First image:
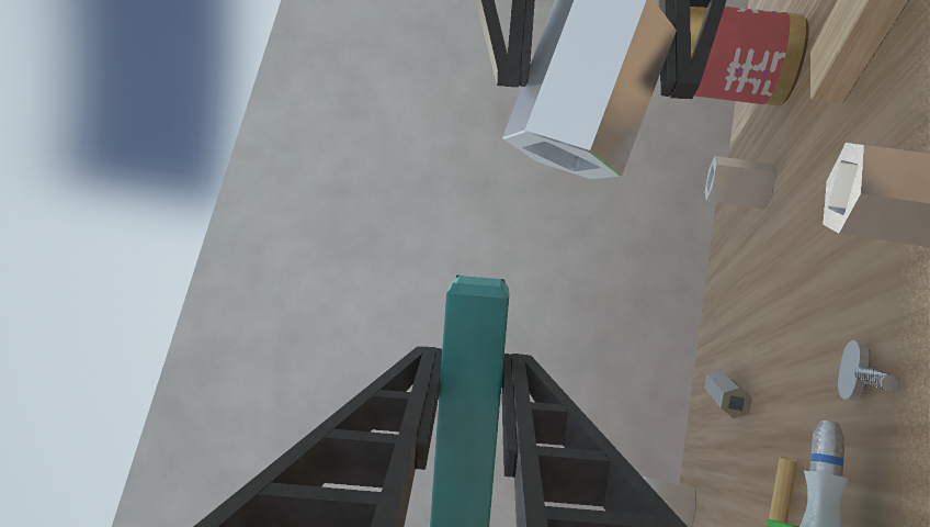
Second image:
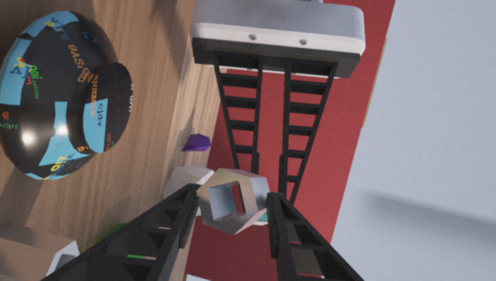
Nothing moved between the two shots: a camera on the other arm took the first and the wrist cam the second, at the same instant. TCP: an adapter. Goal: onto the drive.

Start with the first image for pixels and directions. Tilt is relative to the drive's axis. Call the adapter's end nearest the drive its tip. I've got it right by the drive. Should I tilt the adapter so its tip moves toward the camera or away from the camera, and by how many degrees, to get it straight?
Tip away from the camera, 12°

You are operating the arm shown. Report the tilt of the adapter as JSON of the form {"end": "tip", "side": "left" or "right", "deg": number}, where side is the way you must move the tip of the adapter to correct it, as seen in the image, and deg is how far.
{"end": "tip", "side": "right", "deg": 16}

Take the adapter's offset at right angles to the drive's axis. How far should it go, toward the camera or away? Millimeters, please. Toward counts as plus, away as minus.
+1.3 mm

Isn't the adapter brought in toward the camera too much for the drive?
No

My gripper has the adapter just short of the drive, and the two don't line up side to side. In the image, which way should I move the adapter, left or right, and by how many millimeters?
Left, 14.3 mm

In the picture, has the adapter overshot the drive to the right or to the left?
It has overshot to the right.
